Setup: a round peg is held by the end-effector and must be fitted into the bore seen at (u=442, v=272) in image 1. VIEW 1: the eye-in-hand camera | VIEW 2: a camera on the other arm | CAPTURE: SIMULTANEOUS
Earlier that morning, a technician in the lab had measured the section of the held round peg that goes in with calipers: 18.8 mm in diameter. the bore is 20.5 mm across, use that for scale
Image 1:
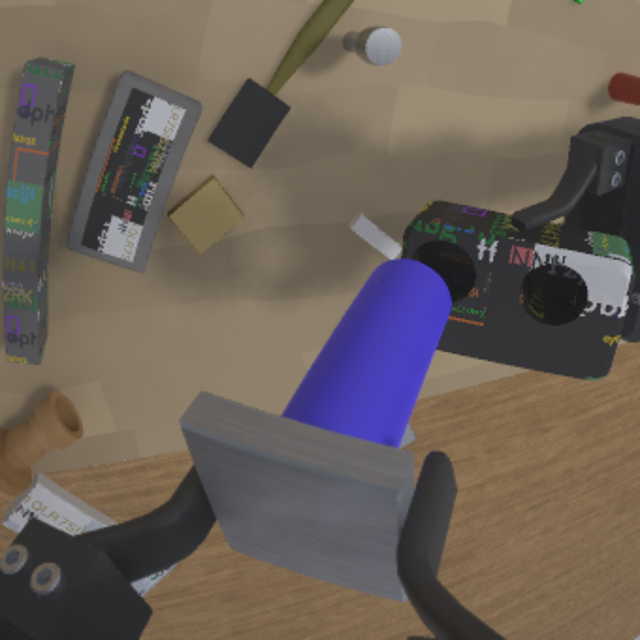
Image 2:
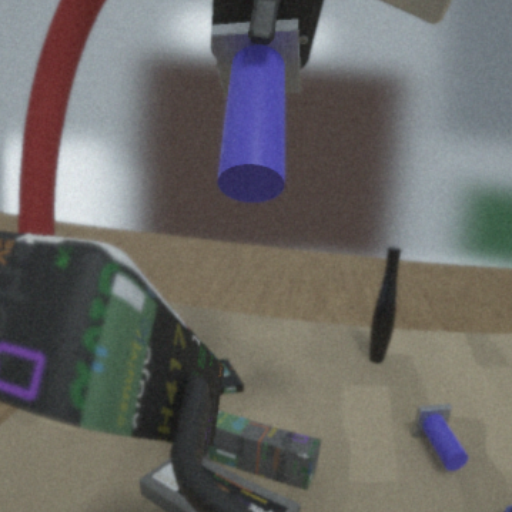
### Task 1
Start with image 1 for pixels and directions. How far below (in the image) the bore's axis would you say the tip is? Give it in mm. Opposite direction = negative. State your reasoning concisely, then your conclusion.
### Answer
Tip at [408, 297], bore at [442, 272]
Gap along the axis ≈ 46.5 mm
Pushed straight in, it lands at [456, 225]
Its miss has a component of 47.4 px up in the image
Scale that way ≈ 3.21 px/mm
Offset = 47.4 / 3.21 = 14.8 mm
Answer: -14.8

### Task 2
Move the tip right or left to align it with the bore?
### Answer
Left

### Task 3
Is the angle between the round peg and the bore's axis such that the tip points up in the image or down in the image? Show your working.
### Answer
Tip at [408, 297]
50 mm back along its center line: [319, 479]
If it were straight, that would be at [311, 456]
The difference has a component of 26.0 px down in the image
At about 5.42 px/mm, that's 26.0 / 5.42 = 4.8 mm
Its rear end leans asin(4.8 / 50) = 6° that way, so its tip points up in the image
Answer: Up

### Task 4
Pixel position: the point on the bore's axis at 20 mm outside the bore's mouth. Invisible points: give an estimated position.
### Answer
[424, 302]

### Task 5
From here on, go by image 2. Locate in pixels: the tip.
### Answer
[251, 184]

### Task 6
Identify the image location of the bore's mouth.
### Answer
[164, 343]

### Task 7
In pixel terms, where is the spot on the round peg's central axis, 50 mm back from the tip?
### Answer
[258, 69]

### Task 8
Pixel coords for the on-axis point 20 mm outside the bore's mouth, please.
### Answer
[179, 270]

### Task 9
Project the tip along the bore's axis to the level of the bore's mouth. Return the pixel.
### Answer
[224, 349]

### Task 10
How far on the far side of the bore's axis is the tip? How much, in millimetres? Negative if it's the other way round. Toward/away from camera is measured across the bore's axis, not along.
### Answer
-6.8

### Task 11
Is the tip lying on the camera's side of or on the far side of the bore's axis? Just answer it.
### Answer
Camera's side
